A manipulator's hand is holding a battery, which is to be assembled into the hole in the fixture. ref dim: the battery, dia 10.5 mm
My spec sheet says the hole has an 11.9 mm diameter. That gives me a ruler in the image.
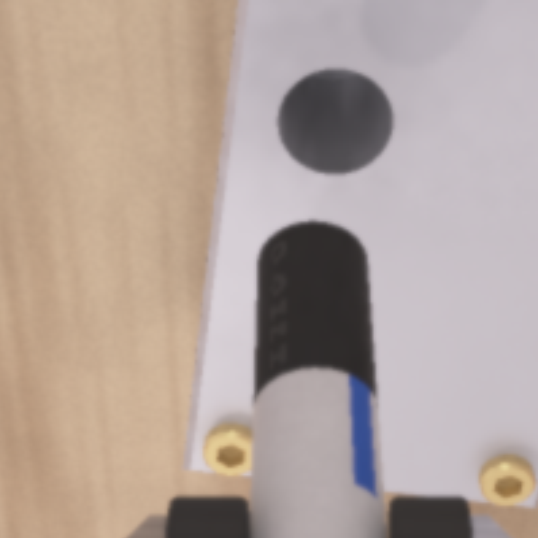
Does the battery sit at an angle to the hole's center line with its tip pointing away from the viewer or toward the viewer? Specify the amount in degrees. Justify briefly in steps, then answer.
Tip at (312, 262)
30 mm back along its center line: (317, 503)
If it were straight, that would be at (314, 468)
The difference has a component of 36.9 px away from the viewer
At about 9.8 px/mm, that's 36.9 / 9.8 = 3.8 mm
Its back end leans asin(3.8 / 30) = 7° that way, so its tip points toward the viewer
=> Toward, 7 degrees

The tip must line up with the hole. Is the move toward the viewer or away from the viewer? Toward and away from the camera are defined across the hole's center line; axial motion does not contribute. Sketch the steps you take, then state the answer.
Tip at (312, 262), hole at (335, 122)
Gap along the axis ≈ 17.1 mm
Pushed straight in, it lands at (312, 177)
Its miss has a component of 53.6 px away from the viewer
Scale that way ≈ 8.73 px/mm
Offset = 53.6 / 8.73 = 6.1 mm
=> Toward

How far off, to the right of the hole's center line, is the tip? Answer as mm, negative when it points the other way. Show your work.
Tip at (312, 262), hole at (335, 122)
Gap along the axis ≈ 17.1 mm
Pushed straight in, it lands at (312, 177)
Its miss has a component of 24.5 px to the left
Scale that way ≈ 9.67 px/mm
Offset = 24.5 / 9.67 = 2.5 mm
=> -2.5

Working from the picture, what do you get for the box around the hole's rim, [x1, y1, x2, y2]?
[277, 68, 393, 174]

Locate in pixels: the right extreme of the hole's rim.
(393, 121)

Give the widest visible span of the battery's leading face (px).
107 px

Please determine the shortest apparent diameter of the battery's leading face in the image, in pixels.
83 px

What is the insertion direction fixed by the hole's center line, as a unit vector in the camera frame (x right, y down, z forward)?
[-0.01, -0.58, 0.81]

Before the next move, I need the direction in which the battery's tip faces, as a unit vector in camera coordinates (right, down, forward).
[-0.02, -0.68, 0.73]
